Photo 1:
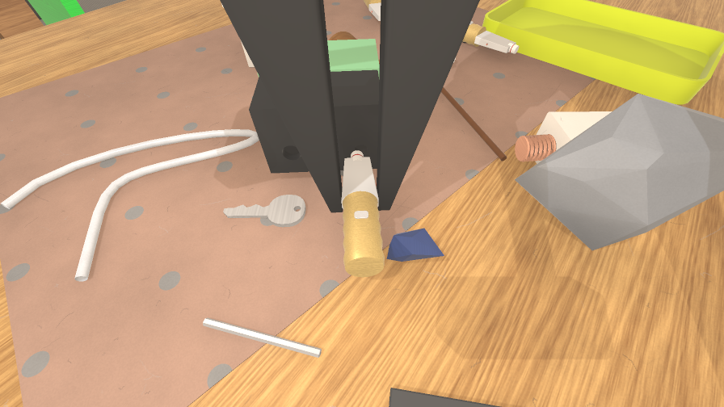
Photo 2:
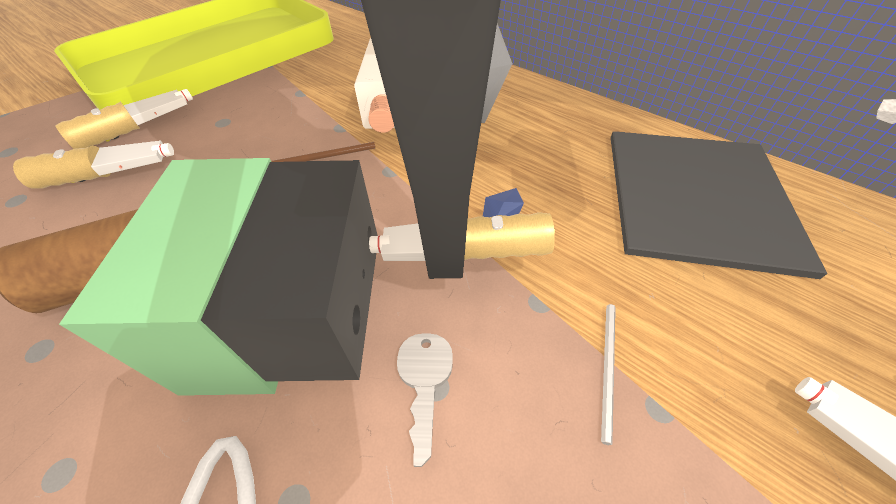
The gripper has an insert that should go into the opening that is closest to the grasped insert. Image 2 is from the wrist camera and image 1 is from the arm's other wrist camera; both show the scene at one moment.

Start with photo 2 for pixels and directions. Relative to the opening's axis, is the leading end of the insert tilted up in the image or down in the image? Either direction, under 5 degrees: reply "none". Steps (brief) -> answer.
Leading end at (371, 244)
50 mm back along its center line: (493, 237)
If it were straight, that would be at (493, 242)
The difference has a component of 5.3 px up in the image
At about 2.45 px/mm, that's 5.3 / 2.45 = 2.2 mm
Its back end leans asin(2.2 / 50) = 3° that way, so its leading end points down in the image
Final answer: none

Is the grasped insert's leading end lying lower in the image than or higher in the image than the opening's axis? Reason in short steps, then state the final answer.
Leading end at (371, 244), opening at (369, 235)
Gap along the axis ≈ 0.3 mm
Pushed straight in, it lands at (370, 244)
Its miss has a component of 9.6 px down in the image
Scale that way ≈ 2.44 px/mm
Offset = 9.6 / 2.44 = 3.9 mm
Final answer: Lower

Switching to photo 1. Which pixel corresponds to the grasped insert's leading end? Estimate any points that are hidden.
(356, 155)

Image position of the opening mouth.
(360, 150)

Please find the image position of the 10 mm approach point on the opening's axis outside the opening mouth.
(361, 162)

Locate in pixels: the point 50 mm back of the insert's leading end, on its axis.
(361, 224)

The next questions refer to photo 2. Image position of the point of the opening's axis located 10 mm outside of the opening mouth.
(394, 234)

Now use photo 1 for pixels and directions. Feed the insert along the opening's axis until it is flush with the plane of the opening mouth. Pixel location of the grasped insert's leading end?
(356, 154)
